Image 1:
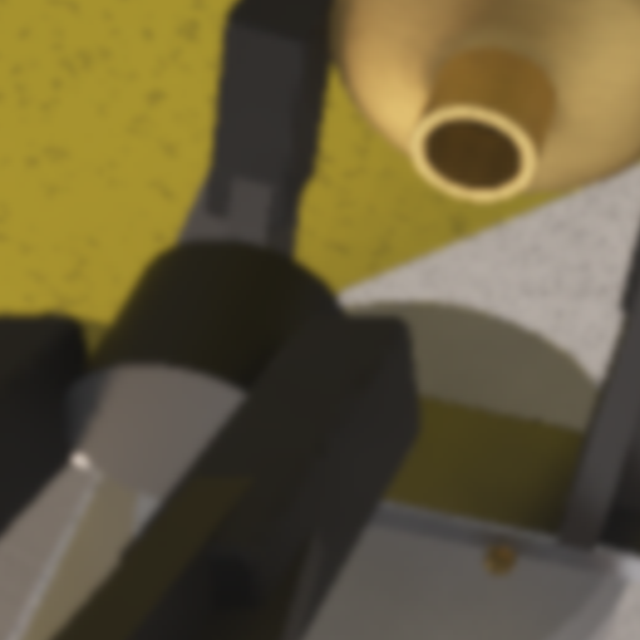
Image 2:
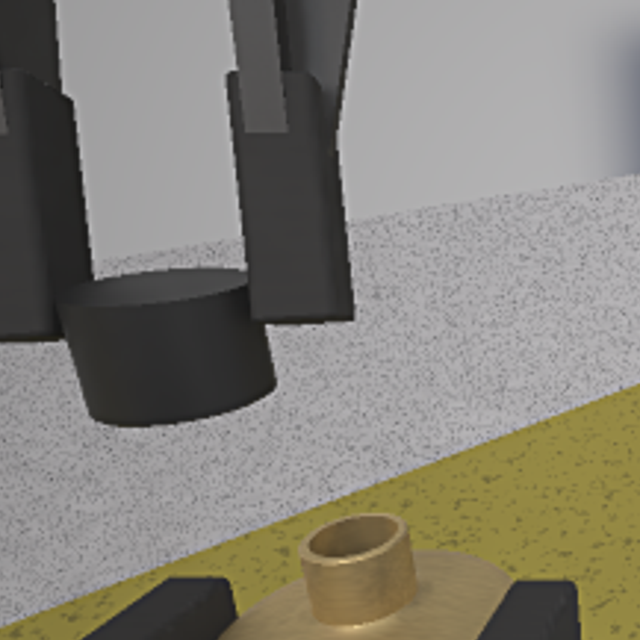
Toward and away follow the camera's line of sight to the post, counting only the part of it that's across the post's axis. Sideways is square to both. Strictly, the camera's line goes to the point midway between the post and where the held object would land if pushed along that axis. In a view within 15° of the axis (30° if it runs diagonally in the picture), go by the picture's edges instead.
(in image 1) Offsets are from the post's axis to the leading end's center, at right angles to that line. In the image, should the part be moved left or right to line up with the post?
Right
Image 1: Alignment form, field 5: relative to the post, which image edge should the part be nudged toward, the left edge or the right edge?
Right edge
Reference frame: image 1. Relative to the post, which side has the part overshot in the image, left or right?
Left
